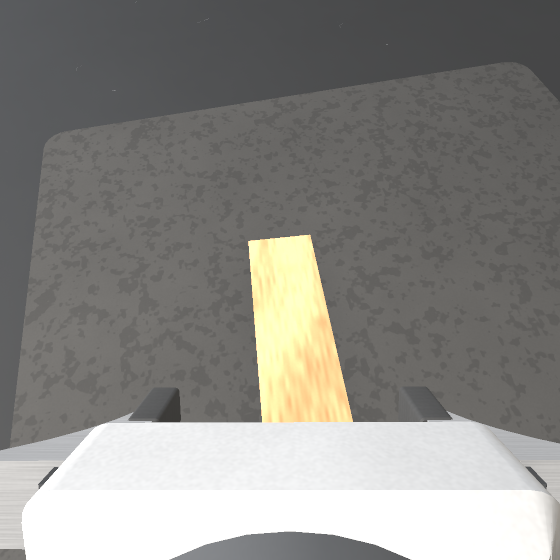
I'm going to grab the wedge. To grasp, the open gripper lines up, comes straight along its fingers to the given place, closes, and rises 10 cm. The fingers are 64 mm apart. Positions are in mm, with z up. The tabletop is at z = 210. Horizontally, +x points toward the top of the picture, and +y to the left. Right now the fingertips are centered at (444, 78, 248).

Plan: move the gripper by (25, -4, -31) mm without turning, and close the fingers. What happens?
It's held firmly, and lifts cleanly.
